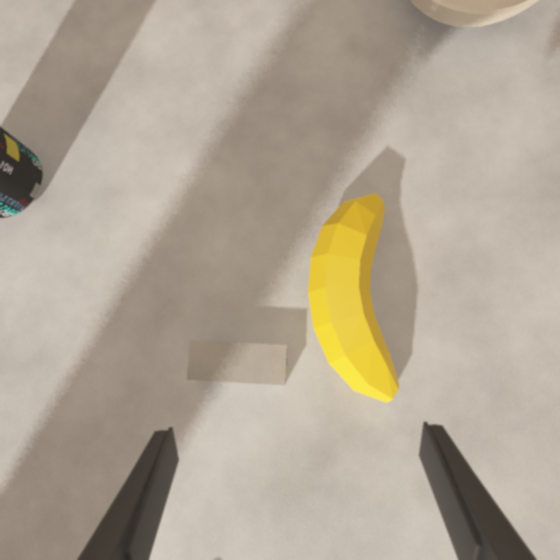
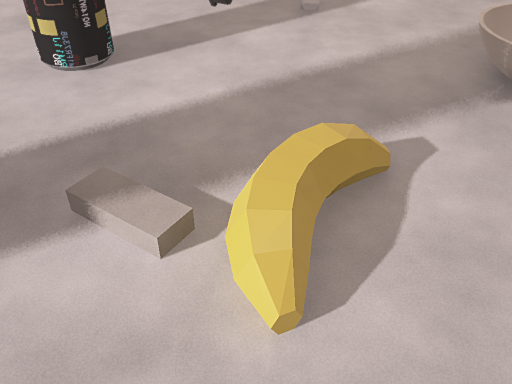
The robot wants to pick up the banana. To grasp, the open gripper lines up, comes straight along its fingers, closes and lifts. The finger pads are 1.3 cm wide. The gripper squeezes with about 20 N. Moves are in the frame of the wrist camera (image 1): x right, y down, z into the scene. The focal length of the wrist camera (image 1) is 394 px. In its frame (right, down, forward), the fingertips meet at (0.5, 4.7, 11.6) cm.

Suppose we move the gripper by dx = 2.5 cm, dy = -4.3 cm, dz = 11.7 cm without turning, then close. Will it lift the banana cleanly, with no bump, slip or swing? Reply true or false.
true
